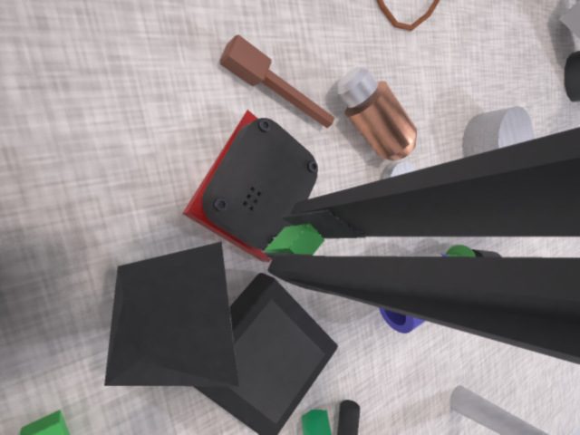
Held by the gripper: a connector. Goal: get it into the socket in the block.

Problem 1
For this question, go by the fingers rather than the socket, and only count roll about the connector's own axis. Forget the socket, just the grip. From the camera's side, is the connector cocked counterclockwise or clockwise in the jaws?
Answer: clockwise
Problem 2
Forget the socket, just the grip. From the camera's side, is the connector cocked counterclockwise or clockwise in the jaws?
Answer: clockwise
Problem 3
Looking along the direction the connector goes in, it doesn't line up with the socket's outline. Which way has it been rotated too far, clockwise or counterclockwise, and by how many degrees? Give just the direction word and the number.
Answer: clockwise 17
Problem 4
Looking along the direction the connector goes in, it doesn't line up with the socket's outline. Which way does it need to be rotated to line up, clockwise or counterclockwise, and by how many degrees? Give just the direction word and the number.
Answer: counterclockwise 17
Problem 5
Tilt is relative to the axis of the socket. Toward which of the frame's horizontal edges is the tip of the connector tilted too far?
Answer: Toward the bottom edge
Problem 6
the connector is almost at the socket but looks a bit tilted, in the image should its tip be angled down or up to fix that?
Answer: its tip should be angled up.
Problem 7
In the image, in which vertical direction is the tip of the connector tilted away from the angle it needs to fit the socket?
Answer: Down
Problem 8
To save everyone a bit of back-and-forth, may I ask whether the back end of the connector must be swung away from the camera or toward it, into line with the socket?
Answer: Away
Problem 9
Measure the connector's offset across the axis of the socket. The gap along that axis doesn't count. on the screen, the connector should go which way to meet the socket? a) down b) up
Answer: b
